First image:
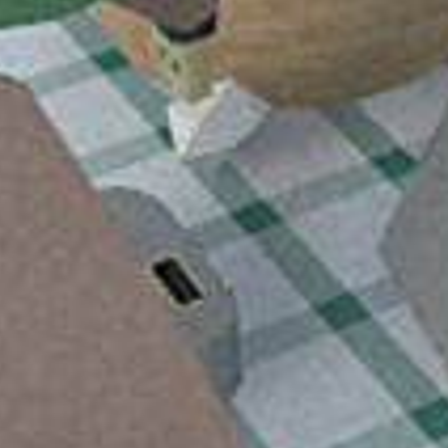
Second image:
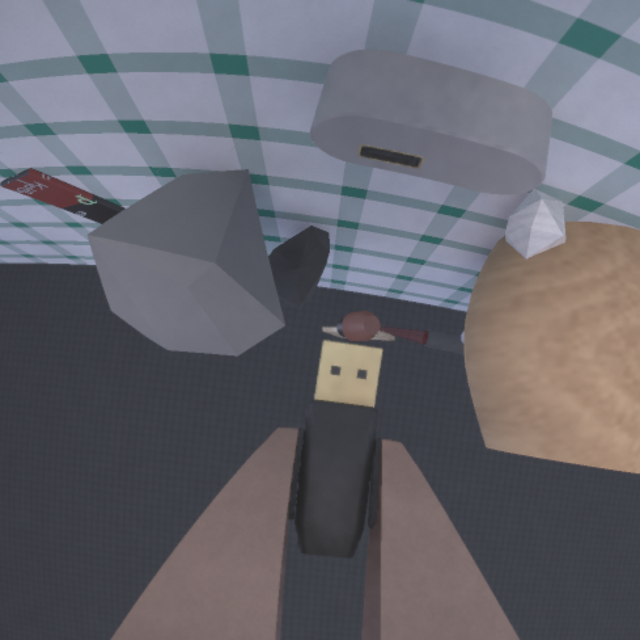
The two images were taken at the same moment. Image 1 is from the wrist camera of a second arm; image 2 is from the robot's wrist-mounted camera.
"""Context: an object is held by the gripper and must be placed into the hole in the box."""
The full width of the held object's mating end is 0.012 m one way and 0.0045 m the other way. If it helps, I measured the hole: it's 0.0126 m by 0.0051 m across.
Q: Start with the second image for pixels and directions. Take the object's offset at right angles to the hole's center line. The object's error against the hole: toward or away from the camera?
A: Away
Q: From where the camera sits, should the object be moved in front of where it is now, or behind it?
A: in front
